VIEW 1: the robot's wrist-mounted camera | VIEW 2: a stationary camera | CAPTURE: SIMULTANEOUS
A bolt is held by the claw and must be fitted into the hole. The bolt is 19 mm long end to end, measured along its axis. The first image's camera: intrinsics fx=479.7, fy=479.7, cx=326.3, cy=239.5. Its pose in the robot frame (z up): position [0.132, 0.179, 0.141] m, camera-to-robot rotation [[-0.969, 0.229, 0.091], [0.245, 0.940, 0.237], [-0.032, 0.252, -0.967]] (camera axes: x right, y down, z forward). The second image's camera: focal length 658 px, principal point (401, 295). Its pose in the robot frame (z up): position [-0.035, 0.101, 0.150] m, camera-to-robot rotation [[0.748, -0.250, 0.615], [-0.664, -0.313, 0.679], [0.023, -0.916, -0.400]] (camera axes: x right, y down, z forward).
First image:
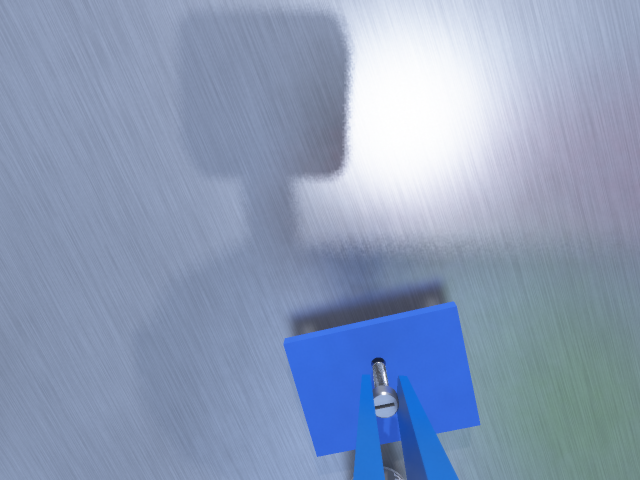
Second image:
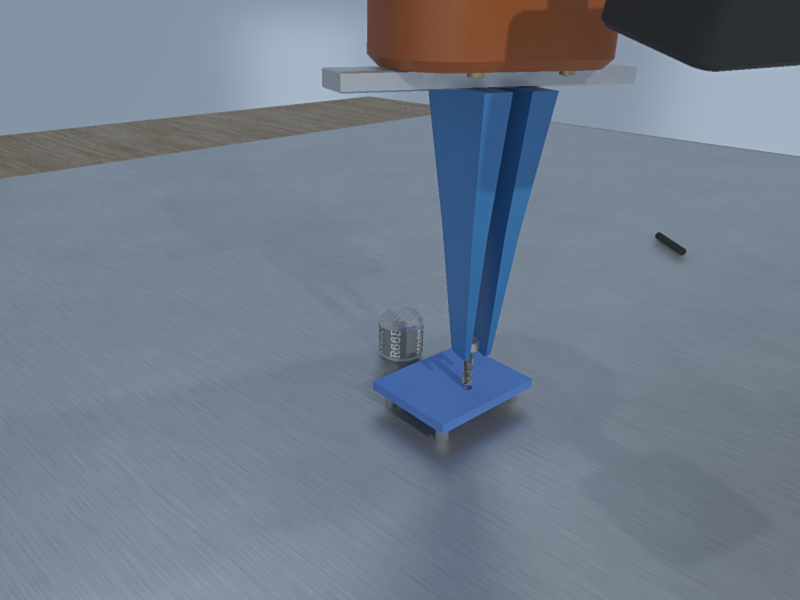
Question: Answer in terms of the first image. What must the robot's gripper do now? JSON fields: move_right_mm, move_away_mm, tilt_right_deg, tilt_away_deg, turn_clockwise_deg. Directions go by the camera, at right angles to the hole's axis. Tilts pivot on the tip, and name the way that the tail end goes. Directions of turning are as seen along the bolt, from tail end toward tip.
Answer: {"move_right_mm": 0.0, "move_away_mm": 0.0, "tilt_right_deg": 0, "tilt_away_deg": 0, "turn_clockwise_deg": 0}
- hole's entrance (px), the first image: (378, 364)
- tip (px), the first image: (378, 367)
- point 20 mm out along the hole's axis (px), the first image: (384, 402)
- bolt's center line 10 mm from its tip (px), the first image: (381, 386)
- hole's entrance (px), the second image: (466, 387)
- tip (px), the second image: (466, 382)
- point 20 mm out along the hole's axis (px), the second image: (469, 343)
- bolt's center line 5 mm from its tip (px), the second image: (467, 372)
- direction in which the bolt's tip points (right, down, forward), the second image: [-0.02, 0.92, 0.40]
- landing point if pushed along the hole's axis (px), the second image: (466, 387)
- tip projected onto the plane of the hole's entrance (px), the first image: (378, 364)
